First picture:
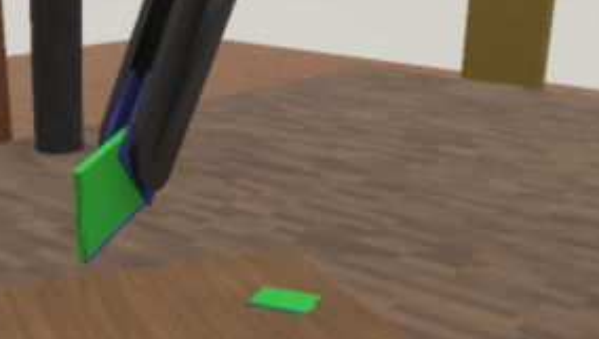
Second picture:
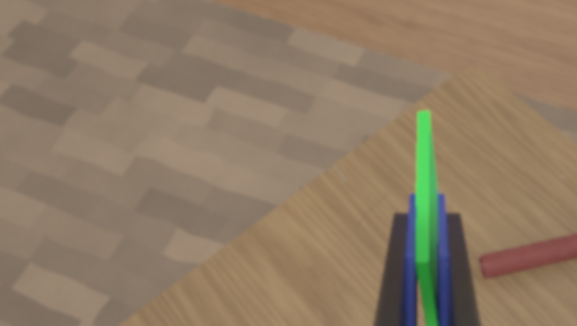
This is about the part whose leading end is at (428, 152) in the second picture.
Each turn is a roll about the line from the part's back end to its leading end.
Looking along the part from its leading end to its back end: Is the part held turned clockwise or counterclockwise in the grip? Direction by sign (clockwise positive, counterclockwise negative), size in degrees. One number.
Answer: 4.5
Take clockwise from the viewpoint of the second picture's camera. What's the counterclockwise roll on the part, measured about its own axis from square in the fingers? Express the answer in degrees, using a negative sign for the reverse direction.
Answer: 4.5
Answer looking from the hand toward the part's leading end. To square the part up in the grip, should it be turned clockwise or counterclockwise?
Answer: clockwise
